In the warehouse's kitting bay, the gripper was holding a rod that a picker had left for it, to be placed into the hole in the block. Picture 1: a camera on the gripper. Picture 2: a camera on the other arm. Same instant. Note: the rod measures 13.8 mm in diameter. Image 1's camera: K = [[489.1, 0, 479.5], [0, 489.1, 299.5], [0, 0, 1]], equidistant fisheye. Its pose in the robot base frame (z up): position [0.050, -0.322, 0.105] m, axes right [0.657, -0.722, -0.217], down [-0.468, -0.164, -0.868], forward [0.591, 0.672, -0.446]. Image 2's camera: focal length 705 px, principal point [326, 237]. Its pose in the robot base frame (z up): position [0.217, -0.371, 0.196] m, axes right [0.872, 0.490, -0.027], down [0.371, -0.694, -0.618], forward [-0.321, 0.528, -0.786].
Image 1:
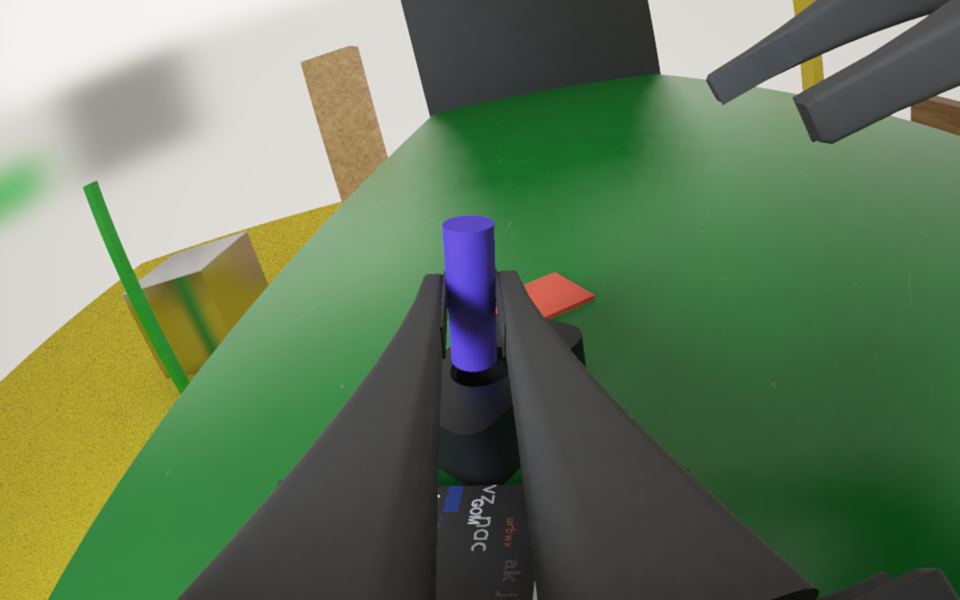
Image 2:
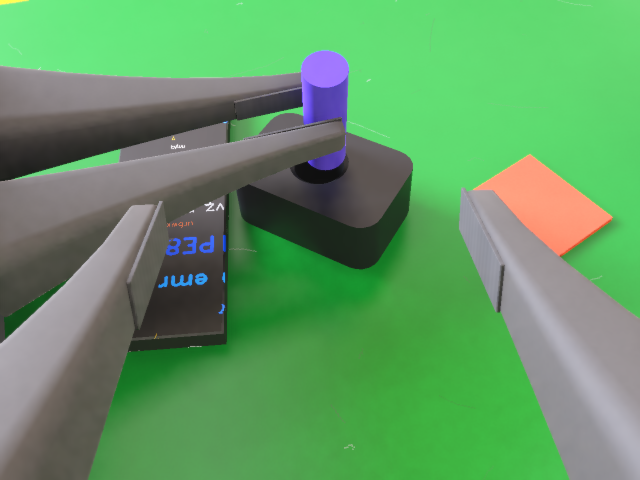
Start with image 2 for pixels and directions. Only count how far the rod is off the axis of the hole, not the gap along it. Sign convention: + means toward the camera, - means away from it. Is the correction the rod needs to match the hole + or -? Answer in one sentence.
The correction is +.

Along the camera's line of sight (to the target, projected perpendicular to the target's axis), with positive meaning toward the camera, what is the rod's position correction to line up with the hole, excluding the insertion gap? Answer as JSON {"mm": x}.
{"mm": 2.8}

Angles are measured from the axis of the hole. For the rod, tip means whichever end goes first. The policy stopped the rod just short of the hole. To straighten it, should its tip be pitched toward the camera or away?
Its tip should be pitched toward the camera.

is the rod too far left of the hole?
no

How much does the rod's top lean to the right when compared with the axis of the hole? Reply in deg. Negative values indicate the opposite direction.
+1.1
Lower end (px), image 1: [474, 358]
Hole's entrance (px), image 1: [482, 365]
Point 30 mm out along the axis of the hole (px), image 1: [459, 276]
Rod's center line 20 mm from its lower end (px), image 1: [471, 300]
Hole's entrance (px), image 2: [319, 162]
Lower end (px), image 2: [325, 153]
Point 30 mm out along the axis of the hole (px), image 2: [315, 94]
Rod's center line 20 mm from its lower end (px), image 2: [325, 117]
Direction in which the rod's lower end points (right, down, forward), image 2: [0.00, 0.46, 0.89]
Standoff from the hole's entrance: 1.4 mm
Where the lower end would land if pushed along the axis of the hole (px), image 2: [325, 156]
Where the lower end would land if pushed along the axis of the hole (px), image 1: [475, 361]
